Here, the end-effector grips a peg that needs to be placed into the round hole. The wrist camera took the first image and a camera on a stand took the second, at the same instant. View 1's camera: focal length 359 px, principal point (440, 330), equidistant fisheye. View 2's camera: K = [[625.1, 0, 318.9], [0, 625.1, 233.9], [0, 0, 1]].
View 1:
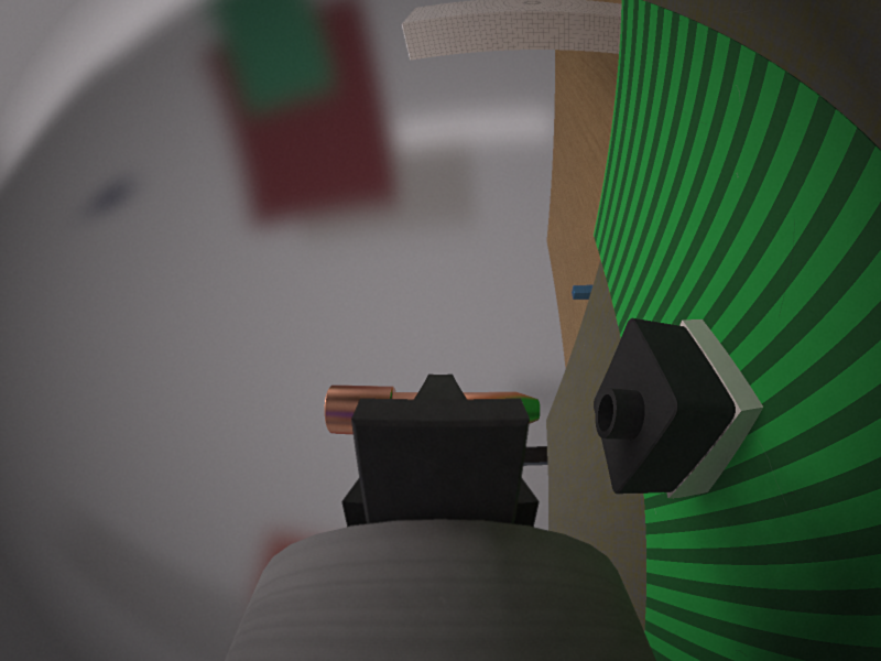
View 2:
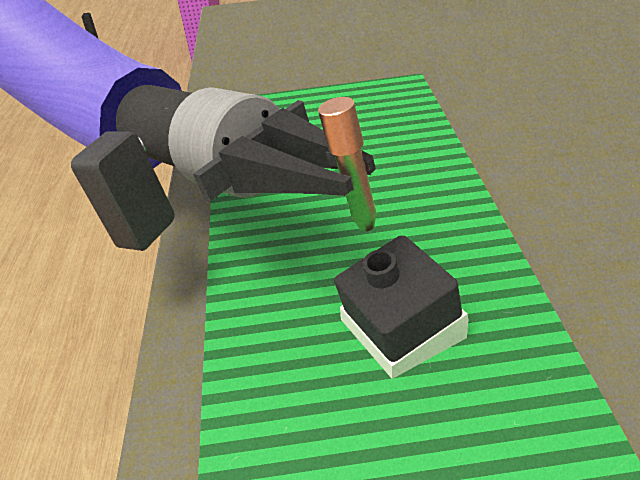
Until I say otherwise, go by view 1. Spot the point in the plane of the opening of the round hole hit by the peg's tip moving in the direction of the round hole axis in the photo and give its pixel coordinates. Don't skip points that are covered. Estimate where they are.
(606, 415)

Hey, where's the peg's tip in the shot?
(537, 409)

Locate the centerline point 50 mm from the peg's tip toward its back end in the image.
(404, 411)

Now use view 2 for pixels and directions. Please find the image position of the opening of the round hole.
(379, 261)

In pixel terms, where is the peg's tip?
(367, 227)

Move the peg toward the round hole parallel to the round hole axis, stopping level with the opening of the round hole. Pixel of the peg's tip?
(376, 260)

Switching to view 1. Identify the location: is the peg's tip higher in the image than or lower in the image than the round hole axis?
lower

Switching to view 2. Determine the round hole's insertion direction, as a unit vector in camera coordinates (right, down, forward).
[0.25, 0.69, 0.68]

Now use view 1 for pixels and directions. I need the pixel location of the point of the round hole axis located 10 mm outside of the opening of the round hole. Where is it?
(582, 411)

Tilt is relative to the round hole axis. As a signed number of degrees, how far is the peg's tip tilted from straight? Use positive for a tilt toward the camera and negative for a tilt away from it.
-2°

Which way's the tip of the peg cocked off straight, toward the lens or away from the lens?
Away

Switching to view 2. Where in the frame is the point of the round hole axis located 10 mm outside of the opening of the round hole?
(376, 250)

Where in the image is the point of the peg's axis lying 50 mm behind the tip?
(348, 152)

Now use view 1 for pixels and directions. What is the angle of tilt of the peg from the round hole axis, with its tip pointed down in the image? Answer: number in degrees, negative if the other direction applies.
-8

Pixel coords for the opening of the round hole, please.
(605, 413)
